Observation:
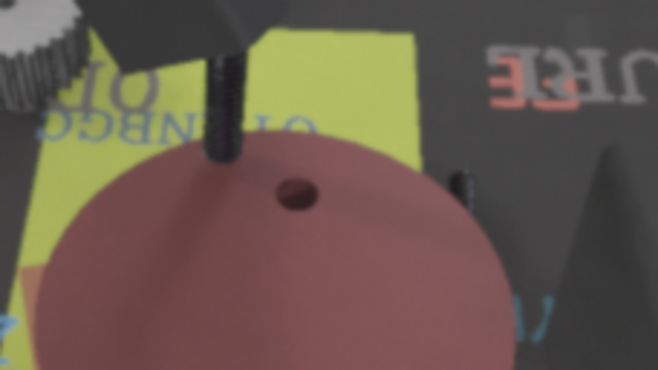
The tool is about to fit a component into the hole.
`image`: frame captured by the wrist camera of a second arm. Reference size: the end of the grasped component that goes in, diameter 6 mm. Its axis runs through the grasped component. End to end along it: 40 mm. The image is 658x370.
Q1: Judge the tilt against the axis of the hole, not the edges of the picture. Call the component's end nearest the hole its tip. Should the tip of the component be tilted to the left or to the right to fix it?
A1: The tip should be tilted to the right.
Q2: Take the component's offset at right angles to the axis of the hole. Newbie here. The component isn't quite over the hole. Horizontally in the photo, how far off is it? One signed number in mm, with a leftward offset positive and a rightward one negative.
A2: +11 mm
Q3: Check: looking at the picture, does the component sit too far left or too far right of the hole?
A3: Too far left
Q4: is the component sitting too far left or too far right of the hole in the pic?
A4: too far left
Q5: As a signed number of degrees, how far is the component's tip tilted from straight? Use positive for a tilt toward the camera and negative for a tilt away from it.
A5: +4.2°
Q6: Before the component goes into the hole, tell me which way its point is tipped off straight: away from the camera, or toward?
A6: Toward
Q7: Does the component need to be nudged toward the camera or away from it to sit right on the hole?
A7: Toward it
